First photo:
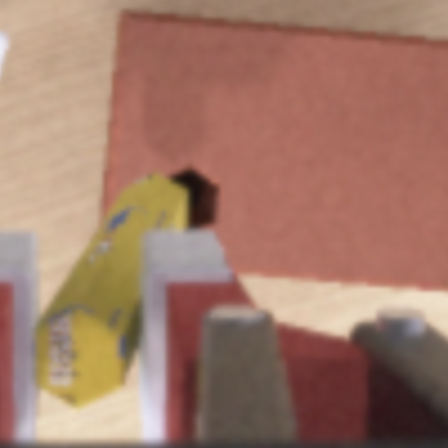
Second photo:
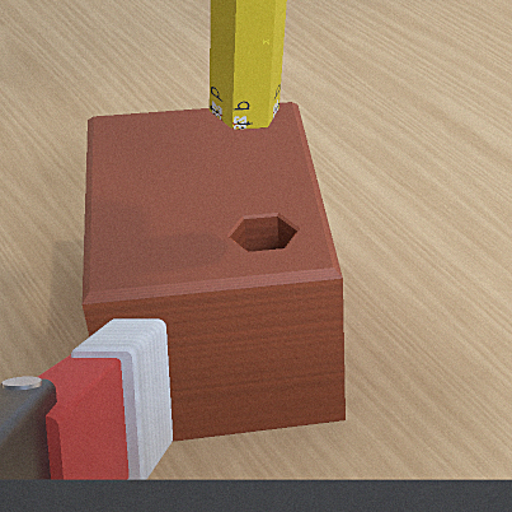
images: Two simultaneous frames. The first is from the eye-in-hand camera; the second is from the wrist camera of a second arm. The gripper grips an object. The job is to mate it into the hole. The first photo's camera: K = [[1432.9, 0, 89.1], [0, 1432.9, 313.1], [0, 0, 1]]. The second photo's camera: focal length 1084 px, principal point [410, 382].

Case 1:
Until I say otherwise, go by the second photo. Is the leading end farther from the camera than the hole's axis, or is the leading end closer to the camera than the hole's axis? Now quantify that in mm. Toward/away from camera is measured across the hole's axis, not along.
Closer, 8.1 mm
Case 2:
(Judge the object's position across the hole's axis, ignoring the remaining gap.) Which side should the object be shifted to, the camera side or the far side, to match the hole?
The far side, 8.1 mm.
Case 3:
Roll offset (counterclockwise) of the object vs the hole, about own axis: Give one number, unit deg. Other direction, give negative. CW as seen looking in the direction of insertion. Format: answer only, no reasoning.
5
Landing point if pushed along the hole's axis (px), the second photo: [256, 256]
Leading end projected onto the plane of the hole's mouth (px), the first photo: [147, 187]
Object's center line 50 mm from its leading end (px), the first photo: [117, 280]
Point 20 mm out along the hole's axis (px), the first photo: [196, 215]
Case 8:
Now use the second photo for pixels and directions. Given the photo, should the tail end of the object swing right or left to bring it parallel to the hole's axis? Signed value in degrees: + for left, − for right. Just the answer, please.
6
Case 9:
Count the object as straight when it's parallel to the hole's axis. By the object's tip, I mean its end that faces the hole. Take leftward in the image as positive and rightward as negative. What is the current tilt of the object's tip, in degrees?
6°
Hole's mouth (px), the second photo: [263, 231]
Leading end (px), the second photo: [244, 111]
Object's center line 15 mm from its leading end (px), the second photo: [247, 34]
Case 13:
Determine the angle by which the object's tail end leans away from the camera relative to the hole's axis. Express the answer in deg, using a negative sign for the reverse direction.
-8
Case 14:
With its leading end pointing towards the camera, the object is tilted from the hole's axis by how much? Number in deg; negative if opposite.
-8
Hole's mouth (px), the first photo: [187, 201]
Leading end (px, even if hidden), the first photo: [155, 206]
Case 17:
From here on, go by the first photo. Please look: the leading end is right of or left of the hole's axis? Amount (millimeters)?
Left, 7.8 mm
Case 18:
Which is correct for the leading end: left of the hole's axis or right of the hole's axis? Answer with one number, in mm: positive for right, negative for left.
-7.8
